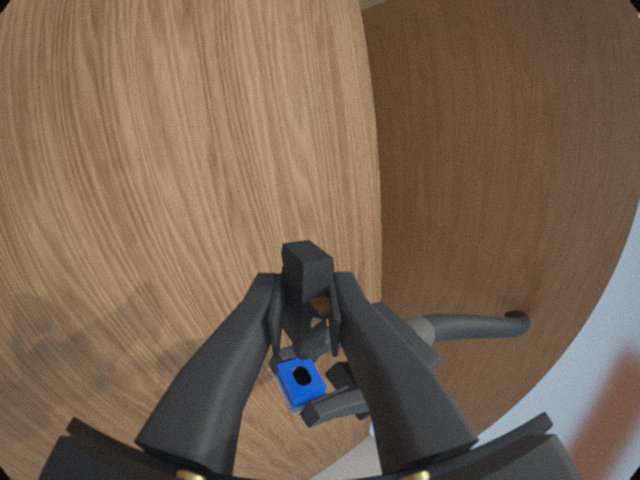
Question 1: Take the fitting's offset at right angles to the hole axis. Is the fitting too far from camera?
Yes
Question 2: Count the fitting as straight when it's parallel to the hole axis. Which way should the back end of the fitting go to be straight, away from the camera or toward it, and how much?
Toward the camera, 10 degrees.
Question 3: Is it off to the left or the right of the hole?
left
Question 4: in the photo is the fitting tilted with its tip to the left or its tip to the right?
right
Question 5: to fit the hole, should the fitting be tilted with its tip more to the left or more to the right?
left
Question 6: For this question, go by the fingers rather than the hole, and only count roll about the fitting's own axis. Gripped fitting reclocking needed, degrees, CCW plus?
-27°
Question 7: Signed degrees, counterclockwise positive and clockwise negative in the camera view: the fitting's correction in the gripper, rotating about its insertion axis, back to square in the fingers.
-27°
